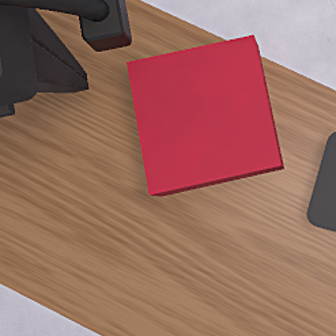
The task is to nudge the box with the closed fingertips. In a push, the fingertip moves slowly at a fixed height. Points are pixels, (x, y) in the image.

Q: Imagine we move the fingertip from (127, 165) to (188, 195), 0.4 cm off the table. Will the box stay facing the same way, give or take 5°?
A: No
